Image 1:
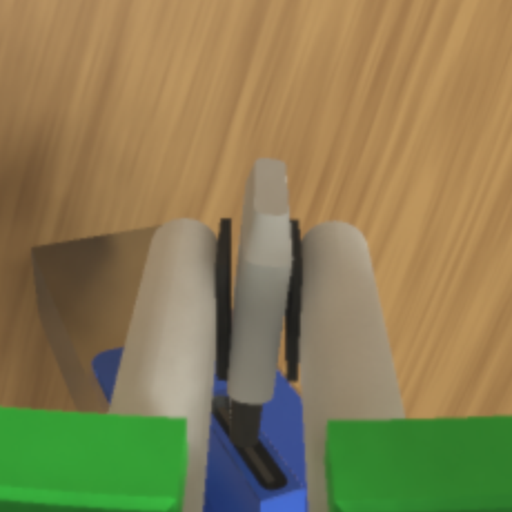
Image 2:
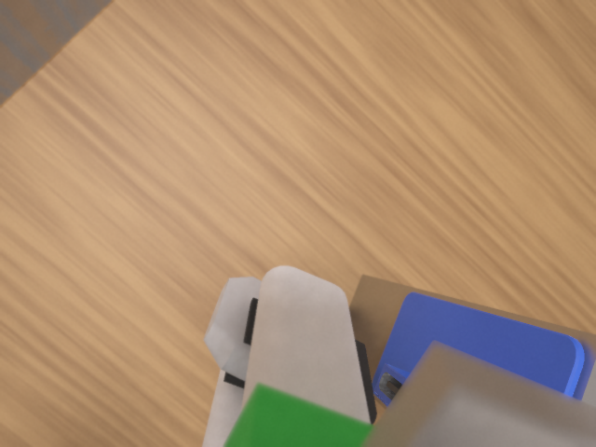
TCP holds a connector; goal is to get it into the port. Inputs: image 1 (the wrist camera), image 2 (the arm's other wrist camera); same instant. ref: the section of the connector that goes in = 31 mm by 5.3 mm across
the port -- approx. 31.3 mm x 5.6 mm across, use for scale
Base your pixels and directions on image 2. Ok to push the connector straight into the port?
No. Swing the connector's tail end 5.5° down in the image, pivoting on its leading end. Turn it 25.0° counterclockwise, as seen from its tail end. Then guide it straight in.
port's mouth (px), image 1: (244, 439)
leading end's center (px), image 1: (244, 397)
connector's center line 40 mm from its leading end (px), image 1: (267, 208)
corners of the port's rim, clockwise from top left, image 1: (202, 399), (227, 393), (292, 484), (264, 493)
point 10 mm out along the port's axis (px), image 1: (244, 401)
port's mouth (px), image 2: (401, 396)
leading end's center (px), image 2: (365, 382)
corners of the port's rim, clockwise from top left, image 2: (384, 370), (431, 406), (422, 429), (377, 387)
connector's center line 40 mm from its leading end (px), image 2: (232, 314)
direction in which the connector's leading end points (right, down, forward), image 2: [0.86, 0.48, 0.16]
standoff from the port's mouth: 10.8 mm
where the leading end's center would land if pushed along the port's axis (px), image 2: (401, 396)
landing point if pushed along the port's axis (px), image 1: (244, 439)
